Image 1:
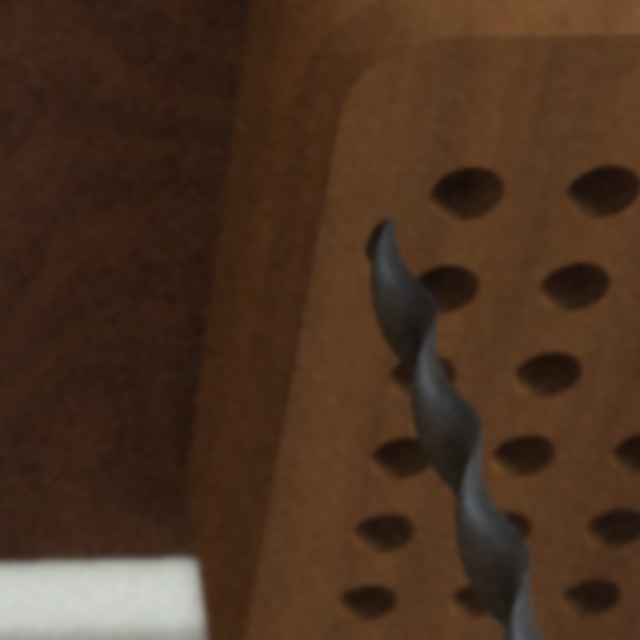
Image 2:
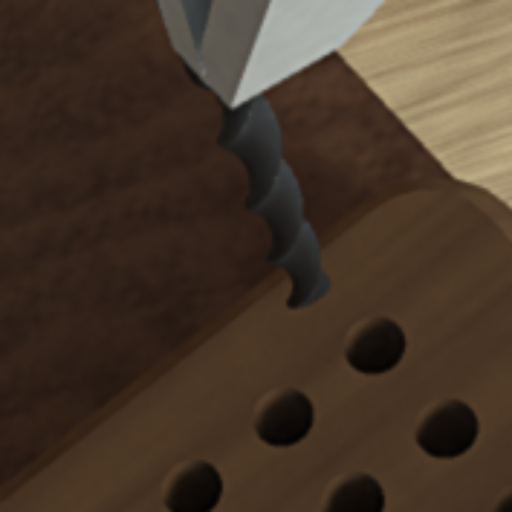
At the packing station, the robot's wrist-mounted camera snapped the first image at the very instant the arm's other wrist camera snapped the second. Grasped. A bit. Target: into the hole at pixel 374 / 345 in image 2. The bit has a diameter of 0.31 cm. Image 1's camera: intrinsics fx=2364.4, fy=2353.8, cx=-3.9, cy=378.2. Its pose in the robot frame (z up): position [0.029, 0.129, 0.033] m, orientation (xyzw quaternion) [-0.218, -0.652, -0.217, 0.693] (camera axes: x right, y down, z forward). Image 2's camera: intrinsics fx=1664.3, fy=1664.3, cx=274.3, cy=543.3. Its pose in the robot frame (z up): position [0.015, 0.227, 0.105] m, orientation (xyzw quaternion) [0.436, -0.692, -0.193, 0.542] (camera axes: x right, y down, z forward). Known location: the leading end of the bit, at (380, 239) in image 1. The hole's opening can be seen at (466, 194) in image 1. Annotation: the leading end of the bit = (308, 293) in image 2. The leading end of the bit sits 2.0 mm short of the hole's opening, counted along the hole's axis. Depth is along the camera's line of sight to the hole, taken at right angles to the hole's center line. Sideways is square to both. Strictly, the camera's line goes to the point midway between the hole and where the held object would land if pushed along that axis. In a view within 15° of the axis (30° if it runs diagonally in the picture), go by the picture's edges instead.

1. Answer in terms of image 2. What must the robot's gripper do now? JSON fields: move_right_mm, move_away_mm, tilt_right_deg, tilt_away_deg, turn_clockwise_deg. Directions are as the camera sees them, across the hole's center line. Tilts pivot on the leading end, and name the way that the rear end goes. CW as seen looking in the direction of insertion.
{"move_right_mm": 2.5, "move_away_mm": -4.2, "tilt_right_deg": -2, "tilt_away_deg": 5, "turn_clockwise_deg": 0}
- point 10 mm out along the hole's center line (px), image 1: (503, 334)
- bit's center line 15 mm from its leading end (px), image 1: (459, 458)
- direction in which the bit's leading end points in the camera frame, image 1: [-0.15, -0.74, 0.66]
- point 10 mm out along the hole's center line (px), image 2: (347, 278)
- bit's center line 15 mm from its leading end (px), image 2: (272, 198)
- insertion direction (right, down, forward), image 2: [0.21, 0.27, 0.94]
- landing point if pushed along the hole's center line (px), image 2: (314, 306)
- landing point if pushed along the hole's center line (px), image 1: (374, 213)
